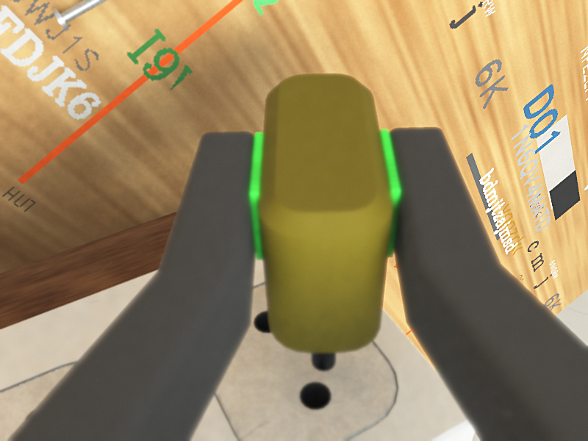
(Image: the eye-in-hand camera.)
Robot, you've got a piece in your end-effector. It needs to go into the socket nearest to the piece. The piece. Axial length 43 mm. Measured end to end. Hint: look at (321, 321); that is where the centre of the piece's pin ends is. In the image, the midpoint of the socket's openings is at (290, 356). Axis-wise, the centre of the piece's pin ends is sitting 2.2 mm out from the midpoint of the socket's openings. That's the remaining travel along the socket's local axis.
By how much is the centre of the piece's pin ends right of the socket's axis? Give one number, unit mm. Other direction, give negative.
+6.2

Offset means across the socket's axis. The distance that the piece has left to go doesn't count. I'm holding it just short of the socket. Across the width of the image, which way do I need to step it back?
To the left.

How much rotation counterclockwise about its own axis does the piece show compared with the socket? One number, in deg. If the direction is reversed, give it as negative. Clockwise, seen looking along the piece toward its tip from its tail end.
-28.3

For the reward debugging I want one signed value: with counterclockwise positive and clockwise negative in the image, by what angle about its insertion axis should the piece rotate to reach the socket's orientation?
28.3°

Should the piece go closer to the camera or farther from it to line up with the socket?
Closer

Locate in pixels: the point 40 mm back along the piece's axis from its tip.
(322, 151)

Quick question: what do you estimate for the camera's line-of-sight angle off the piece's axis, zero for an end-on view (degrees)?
38.6°

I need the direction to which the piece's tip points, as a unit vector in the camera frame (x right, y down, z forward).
[0.03, 0.74, 0.67]

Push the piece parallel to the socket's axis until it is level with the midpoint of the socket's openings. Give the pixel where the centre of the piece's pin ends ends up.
(321, 328)

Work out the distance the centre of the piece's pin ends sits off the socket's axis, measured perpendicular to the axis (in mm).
8.9 mm
